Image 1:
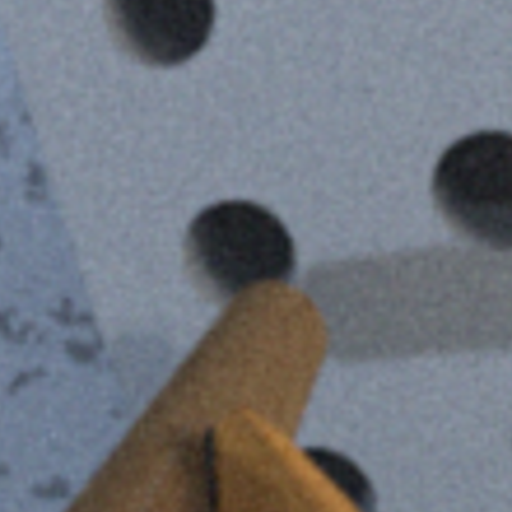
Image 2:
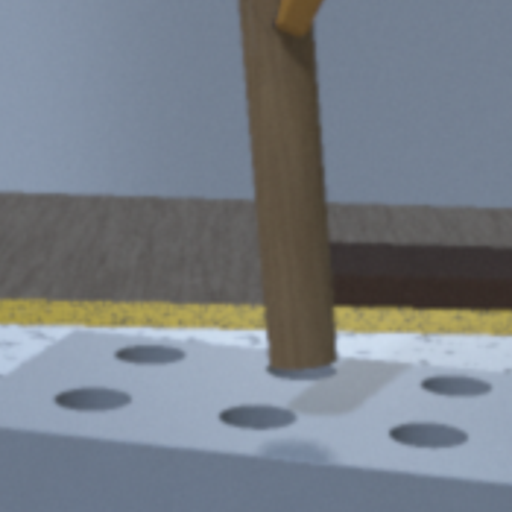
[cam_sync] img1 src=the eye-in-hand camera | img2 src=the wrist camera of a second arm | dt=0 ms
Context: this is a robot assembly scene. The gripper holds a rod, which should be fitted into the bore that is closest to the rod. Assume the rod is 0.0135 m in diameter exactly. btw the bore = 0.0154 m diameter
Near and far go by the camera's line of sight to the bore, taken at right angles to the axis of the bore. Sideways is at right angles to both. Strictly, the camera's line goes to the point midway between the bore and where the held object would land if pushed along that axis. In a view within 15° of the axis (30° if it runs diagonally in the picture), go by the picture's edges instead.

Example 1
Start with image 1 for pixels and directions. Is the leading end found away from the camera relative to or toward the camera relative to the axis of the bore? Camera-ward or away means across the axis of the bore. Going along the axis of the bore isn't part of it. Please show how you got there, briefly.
Image 1: leading end at (272, 336), bore at (238, 256)
Image 2: leading end at (303, 362), bore at (258, 416)
Let g be the gap along the axis, d the offset away from image 1's camera, and s the offset to the right in image 1
s ≈ 8.2 mm
In image 1 it looks 6.1 mm out along the axis: 0.33 g + 0.94 d - 0.06 s = 6.1
In image 2 it looks 10.8 mm out along the axis: 0.95 g - 0.27 d + 0.16 s = 10.8
Solving: g = 10.9 mm, d = 3.2 mm
Final answer: Away
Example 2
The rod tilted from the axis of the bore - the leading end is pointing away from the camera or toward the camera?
Away
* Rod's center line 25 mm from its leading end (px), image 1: (242, 390)
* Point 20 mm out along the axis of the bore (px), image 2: (259, 317)
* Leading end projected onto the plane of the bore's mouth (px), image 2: (302, 415)
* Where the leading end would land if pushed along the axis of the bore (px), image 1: (284, 307)
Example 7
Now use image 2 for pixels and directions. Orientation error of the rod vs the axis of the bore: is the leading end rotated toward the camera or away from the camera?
Toward
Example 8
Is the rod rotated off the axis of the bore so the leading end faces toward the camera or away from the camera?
Toward
